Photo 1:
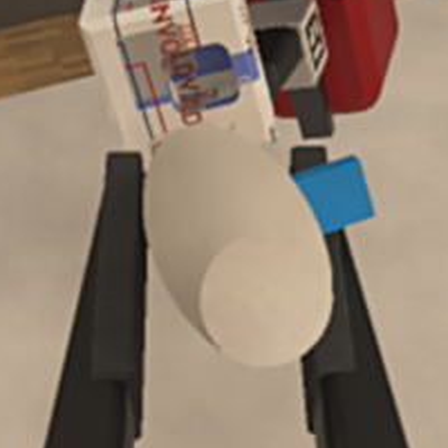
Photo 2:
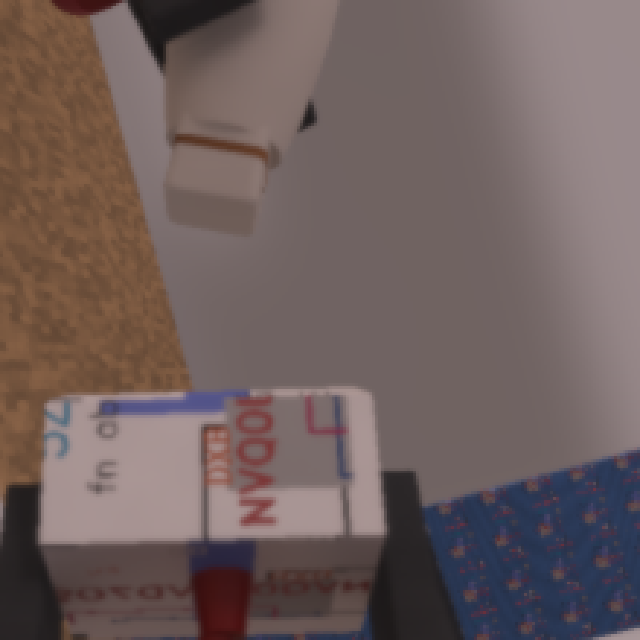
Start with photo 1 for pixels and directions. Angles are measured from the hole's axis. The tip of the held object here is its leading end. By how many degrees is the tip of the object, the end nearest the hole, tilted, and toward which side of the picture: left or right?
8° to the left

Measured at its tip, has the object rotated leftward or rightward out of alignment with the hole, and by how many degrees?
Leftward, 8°

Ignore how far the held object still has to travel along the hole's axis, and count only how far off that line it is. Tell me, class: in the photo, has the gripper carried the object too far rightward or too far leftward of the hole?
It has carried it too far leftward.

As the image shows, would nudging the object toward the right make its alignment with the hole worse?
No

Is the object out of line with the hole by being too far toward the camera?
No

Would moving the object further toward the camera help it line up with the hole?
Yes

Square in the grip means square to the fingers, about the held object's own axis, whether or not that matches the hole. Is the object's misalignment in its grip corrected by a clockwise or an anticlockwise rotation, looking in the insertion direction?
Clockwise

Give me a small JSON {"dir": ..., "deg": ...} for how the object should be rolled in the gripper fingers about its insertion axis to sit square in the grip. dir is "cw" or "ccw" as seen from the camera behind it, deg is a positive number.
{"dir": "cw", "deg": 15}

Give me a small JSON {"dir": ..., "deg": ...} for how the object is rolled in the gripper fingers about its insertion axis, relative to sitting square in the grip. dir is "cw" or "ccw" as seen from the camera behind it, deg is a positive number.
{"dir": "ccw", "deg": 15}

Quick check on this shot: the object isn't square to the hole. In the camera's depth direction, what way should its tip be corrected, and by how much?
Toward the camera, 15°
